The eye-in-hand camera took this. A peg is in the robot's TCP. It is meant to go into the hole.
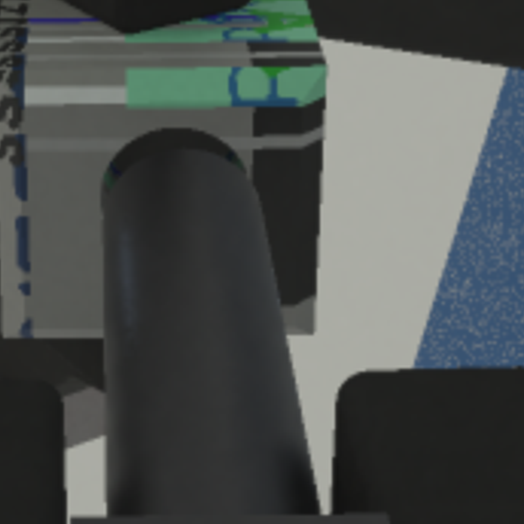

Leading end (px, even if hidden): (181, 217)
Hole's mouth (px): (175, 196)
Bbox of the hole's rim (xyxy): [100, 127, 250, 262]
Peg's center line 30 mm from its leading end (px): (211, 504)
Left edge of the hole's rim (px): (100, 203)
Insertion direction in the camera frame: [0.01, -0.43, 0.90]
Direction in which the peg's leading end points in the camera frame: [0.01, -0.43, 0.90]
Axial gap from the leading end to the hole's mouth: 8 mm
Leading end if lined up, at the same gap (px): (181, 253)
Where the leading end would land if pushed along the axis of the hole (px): (176, 161)
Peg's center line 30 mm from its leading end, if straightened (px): (211, 504)

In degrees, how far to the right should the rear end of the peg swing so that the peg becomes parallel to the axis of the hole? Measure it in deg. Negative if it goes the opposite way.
0

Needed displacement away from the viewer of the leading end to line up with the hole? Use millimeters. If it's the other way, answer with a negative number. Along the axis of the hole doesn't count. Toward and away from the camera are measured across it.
3

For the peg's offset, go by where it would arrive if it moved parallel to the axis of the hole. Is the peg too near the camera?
Yes
